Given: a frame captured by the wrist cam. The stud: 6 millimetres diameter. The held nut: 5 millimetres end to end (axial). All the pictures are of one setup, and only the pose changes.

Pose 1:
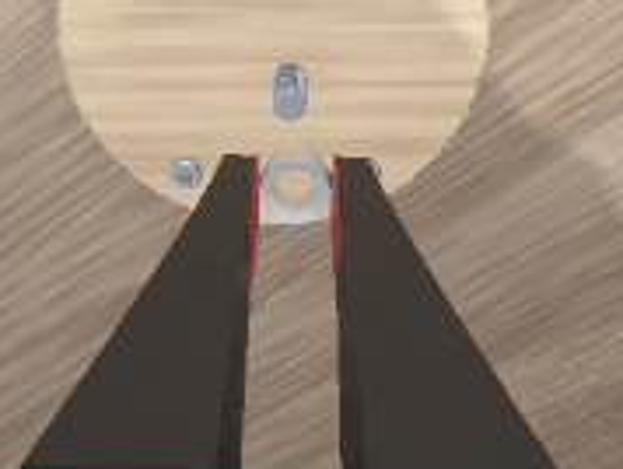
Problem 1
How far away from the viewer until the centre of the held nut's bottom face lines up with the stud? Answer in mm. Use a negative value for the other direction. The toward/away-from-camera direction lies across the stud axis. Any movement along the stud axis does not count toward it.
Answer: +2

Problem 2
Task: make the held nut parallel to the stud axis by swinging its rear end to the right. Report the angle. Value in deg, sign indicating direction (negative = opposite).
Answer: 0
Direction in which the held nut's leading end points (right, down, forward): [0.01, -0.50, 0.86]
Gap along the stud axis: 25 mm

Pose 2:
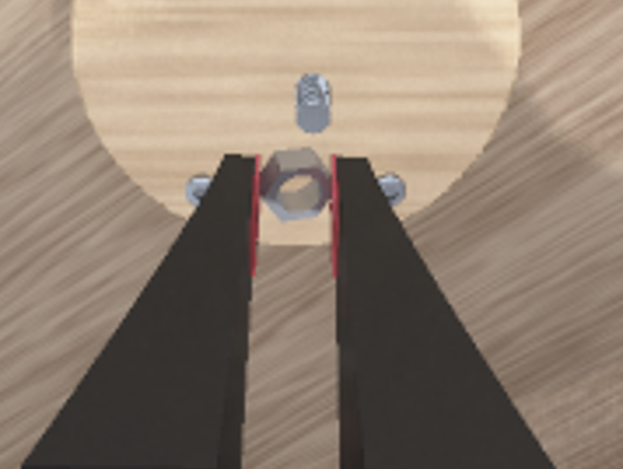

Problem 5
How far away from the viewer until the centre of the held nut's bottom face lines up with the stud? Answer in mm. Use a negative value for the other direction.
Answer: -1

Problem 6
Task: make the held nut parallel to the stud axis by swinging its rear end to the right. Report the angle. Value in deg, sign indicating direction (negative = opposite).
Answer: -13
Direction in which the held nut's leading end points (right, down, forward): [-0.23, -0.63, 0.74]
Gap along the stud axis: 16 mm
